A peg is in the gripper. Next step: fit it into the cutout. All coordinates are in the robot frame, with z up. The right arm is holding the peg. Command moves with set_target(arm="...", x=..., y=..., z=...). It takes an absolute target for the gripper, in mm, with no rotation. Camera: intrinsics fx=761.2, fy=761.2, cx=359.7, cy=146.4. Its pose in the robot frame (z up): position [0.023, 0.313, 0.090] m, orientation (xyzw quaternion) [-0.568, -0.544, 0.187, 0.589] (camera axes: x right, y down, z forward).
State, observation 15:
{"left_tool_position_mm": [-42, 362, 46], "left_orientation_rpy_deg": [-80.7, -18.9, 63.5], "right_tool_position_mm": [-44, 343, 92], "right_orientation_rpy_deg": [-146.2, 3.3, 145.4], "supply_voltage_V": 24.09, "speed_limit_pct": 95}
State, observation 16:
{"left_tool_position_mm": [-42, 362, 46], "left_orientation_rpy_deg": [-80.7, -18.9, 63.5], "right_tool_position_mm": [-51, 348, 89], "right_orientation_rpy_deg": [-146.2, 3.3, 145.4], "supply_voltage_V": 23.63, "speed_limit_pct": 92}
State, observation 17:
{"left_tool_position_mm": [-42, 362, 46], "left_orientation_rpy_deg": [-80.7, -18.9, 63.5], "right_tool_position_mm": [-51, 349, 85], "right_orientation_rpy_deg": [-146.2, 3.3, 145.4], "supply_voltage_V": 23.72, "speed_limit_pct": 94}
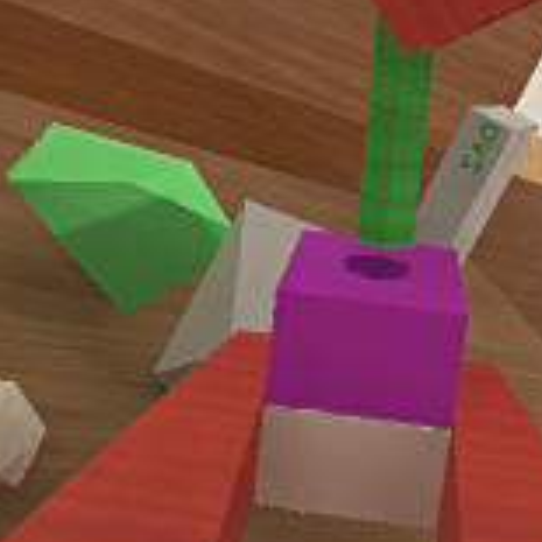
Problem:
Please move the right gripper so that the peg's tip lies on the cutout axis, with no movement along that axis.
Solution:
set_target(arm="right", x=-50, y=348, z=85)

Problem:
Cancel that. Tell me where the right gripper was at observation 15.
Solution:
[-44, 343, 92]

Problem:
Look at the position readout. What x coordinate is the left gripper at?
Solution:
-42
